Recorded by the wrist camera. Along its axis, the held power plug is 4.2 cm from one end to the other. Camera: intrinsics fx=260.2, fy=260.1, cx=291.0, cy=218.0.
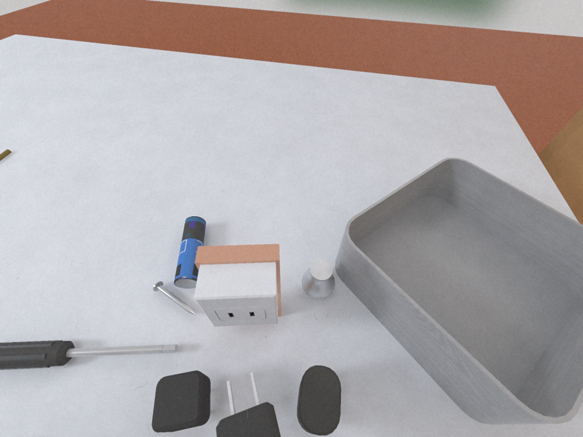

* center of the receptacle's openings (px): [241, 314]
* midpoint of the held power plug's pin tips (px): [240, 377]
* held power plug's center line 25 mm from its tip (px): [250, 433]
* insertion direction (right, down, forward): [-0.05, -0.78, 0.62]
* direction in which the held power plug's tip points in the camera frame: [-0.32, -0.68, 0.66]
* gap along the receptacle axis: 32 mm
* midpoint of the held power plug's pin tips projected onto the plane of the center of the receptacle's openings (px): [244, 317]

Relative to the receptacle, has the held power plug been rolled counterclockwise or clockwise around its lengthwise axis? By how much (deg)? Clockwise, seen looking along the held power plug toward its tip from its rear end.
0 degrees

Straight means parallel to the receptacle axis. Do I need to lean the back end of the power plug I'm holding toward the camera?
No.

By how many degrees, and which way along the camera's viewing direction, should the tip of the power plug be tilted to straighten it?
8° toward the camera

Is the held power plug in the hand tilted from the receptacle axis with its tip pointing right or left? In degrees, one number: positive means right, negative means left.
-14

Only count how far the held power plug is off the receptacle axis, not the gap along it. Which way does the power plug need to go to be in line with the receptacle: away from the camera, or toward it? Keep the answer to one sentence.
It needs to go toward the camera.

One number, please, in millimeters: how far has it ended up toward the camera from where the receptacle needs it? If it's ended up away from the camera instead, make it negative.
-5 mm

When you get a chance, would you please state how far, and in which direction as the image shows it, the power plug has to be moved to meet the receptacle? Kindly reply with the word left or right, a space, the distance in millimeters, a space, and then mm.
left 2 mm

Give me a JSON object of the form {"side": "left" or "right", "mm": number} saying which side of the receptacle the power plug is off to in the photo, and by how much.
{"side": "right", "mm": 2}
